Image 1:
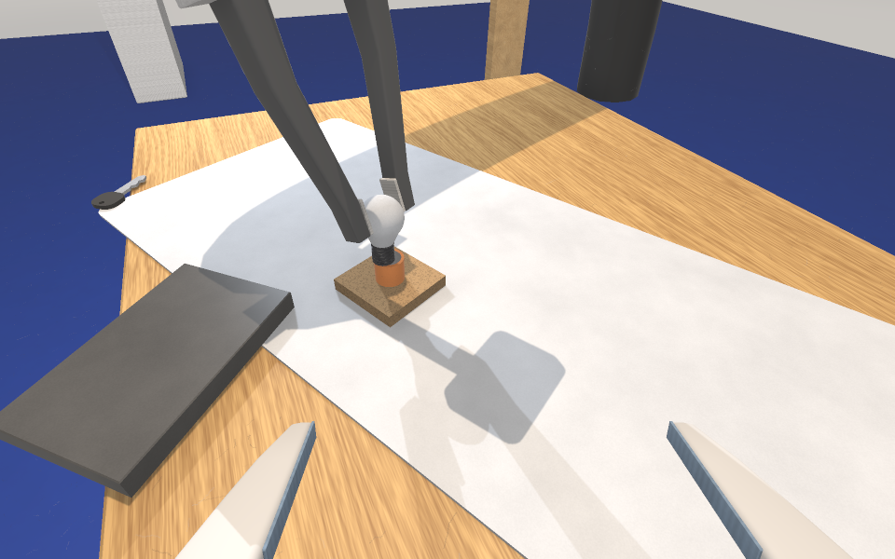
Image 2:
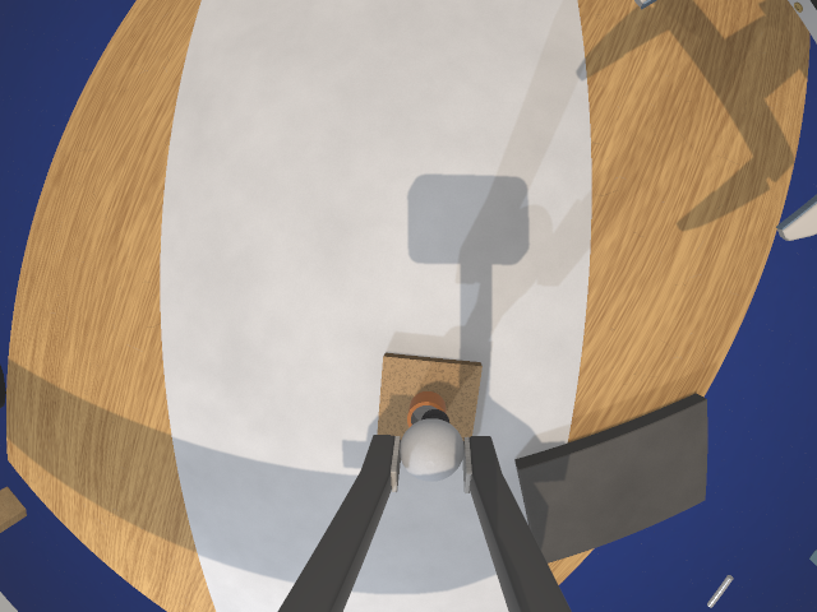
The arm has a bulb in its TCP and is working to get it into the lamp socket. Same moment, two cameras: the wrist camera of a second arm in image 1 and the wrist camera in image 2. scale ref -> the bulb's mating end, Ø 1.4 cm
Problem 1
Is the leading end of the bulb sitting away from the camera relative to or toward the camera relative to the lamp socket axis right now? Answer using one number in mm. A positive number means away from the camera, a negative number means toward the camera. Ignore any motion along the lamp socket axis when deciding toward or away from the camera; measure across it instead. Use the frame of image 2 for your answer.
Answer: 0.6

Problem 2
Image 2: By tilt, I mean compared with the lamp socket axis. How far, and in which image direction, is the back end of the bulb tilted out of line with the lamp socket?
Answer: 2° to the left

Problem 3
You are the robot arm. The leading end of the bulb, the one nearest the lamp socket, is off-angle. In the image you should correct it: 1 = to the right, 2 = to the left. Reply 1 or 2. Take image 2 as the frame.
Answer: 2
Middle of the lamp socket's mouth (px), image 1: (388, 257)
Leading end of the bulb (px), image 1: (383, 259)
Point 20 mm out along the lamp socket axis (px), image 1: (387, 230)
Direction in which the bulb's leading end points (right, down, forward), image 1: [-0.04, 0.79, 0.61]
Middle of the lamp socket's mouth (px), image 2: (426, 419)
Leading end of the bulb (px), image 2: (435, 421)
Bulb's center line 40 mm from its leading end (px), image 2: (430, 461)
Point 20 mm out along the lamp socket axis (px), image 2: (425, 437)
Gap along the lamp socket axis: 0.4 mm
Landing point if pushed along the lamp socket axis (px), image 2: (435, 421)
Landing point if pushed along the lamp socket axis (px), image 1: (383, 260)

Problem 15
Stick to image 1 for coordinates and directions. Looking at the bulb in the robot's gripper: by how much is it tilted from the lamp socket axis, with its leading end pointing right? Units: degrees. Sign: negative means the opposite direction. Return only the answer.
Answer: -1
